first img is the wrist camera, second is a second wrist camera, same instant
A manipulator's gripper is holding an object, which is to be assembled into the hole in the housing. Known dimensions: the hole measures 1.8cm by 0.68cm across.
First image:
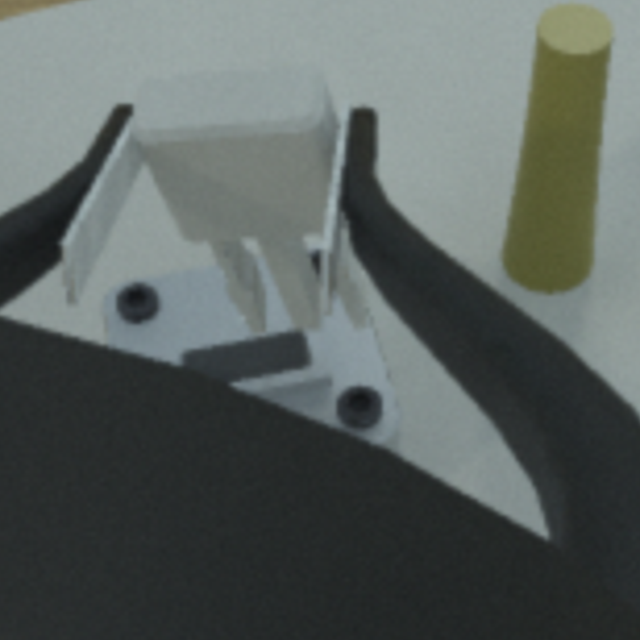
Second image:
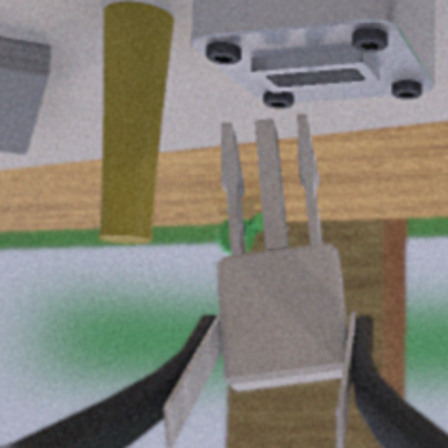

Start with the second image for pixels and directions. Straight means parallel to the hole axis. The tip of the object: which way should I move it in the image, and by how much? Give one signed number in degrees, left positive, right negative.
-7°
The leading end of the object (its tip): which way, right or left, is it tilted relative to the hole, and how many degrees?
Left, 7°
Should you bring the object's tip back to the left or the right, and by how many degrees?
The right, 7°
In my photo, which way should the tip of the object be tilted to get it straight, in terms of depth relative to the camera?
Toward the camera
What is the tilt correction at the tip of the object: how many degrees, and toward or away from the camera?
9° toward the camera
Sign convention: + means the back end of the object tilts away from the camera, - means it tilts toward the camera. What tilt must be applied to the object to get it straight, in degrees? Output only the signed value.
+9
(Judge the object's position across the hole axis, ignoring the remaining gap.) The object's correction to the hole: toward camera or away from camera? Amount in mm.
Toward camera, 3 mm.
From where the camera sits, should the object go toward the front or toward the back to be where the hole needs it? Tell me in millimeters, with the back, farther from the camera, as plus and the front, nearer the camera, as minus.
-3 mm
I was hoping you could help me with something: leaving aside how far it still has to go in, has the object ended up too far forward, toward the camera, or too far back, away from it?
back
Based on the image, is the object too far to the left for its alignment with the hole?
Yes
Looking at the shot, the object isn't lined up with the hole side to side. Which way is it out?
Left
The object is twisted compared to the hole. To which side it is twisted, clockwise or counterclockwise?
Clockwise
